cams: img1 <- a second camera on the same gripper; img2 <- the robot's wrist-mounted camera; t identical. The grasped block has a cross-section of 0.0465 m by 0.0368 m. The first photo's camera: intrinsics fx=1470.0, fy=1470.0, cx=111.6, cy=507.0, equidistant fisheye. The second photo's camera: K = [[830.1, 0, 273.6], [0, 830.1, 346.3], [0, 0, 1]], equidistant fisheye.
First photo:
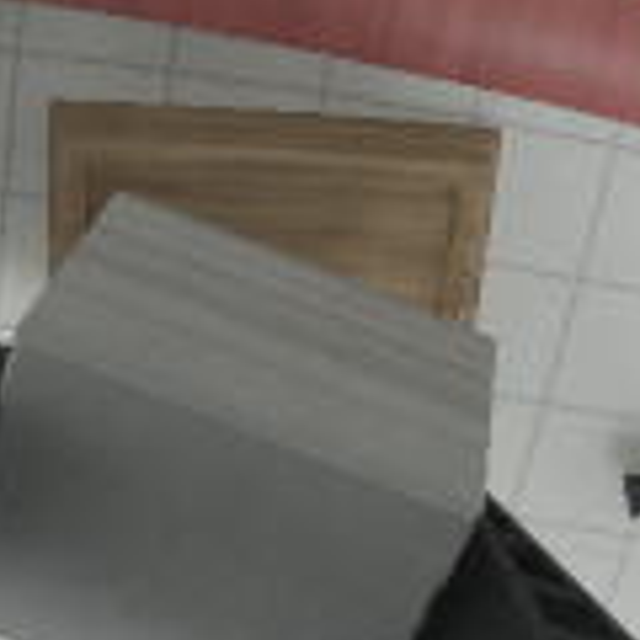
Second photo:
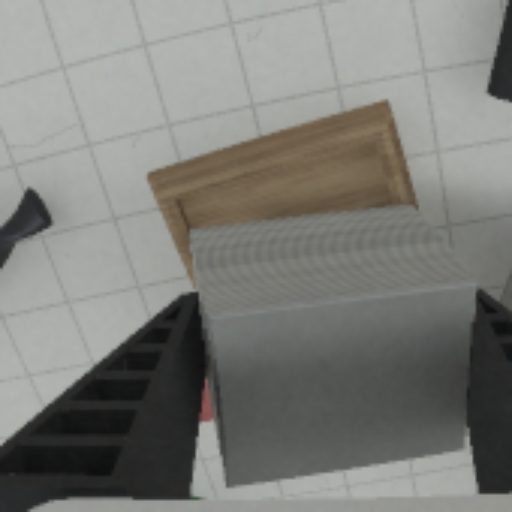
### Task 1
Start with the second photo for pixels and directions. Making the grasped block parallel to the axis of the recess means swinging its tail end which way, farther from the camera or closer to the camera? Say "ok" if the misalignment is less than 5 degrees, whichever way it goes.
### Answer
ok

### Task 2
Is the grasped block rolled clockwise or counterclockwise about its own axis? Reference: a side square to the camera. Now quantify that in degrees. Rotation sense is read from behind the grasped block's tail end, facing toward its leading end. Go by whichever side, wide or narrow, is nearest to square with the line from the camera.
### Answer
Clockwise, 19 degrees

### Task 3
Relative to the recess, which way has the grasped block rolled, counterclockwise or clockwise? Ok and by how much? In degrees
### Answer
Clockwise, 15 degrees

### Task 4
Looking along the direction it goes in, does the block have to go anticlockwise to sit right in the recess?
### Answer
Yes

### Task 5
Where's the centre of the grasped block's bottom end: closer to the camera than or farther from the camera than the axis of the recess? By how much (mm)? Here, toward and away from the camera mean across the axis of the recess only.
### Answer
Farther, 0.3 mm
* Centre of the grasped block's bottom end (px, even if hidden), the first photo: (258, 390)
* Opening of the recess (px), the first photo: (264, 313)
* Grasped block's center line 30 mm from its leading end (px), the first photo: (206, 524)
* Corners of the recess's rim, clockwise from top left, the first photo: (86, 167), (462, 191), (425, 450), (81, 428)
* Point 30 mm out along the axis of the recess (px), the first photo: (268, 423)
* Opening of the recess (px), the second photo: (298, 244)
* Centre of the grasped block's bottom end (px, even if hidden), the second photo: (306, 294)
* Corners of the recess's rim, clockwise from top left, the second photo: (173, 202), (375, 142), (415, 285), (230, 336)
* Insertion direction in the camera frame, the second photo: [0.01, -0.56, 0.83]
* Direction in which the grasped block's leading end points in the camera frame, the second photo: [-0.16, -0.49, 0.86]
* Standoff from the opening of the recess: 23.2 mm
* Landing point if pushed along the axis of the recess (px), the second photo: (304, 245)
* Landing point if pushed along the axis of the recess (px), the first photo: (256, 308)

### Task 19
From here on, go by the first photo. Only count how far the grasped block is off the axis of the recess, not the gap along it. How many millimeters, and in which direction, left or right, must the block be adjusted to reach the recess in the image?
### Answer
1.1 mm, right

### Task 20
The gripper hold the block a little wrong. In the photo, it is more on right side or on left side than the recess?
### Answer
Left side
